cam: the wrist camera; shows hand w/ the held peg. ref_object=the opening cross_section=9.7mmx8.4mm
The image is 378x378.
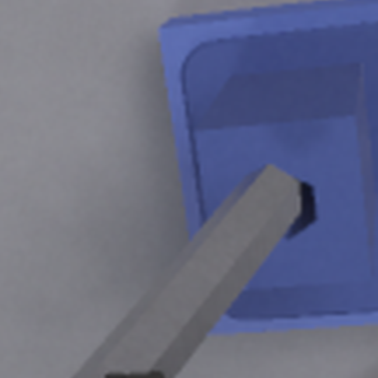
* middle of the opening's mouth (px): (284, 206)
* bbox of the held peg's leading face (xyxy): [245, 164, 301, 220]
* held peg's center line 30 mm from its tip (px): (168, 324)
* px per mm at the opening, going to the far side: 7.0
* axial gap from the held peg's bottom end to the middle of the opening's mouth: 11.8 mm
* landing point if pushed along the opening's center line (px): (281, 168)
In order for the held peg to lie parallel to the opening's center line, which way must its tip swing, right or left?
left
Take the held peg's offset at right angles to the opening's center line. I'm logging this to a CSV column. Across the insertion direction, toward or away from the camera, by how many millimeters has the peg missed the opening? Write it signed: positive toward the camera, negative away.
5.0
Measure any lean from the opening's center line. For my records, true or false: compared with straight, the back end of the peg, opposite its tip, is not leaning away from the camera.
False
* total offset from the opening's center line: 5.4 mm
